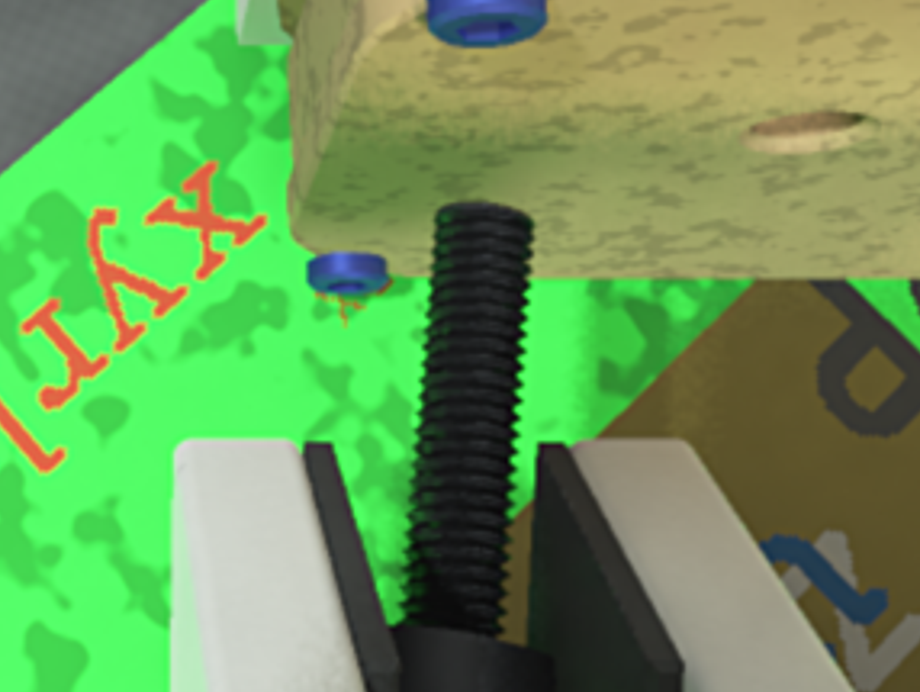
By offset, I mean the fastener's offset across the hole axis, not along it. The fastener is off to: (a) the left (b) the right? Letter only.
a
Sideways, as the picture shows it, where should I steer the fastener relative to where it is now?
Further right
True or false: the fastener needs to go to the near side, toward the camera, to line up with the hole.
False
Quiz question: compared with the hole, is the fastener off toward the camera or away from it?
Toward it
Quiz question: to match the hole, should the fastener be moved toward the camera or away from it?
Away from it
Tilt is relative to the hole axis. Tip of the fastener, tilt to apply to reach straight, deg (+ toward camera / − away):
5°
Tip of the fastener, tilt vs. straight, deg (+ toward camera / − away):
-5°
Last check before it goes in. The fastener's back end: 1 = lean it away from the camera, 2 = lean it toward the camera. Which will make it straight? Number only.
1
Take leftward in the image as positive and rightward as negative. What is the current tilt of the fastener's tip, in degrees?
-9°
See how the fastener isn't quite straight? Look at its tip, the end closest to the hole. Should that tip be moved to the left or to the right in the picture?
Left
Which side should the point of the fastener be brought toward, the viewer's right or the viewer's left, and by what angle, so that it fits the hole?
The viewer's left, 9°
